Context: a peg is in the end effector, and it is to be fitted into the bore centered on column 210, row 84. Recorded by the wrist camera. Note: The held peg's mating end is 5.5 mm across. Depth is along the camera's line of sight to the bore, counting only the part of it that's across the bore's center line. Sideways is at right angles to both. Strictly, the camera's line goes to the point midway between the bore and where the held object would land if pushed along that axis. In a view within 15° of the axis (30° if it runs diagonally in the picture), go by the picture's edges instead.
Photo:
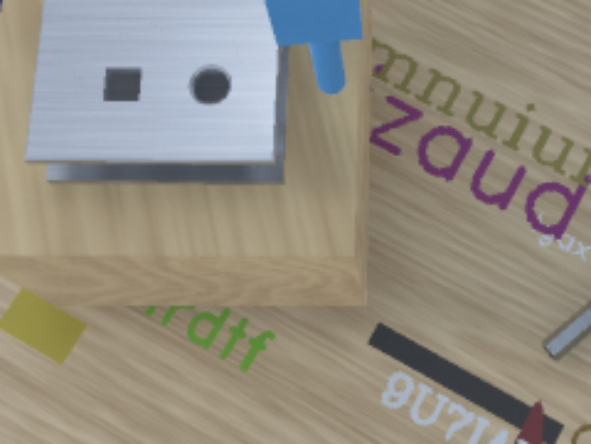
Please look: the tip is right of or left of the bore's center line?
right

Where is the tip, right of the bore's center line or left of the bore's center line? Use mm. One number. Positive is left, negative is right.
-22.0

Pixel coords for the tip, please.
(331, 80)

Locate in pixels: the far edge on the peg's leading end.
(326, 68)

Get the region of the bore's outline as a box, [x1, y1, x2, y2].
[192, 67, 228, 101]

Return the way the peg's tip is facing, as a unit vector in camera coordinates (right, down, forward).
[-0.02, 0.32, 0.95]

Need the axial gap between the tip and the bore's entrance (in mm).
1.5

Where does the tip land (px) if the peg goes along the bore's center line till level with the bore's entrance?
(332, 83)

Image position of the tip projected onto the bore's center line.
(209, 81)

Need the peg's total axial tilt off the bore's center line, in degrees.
1
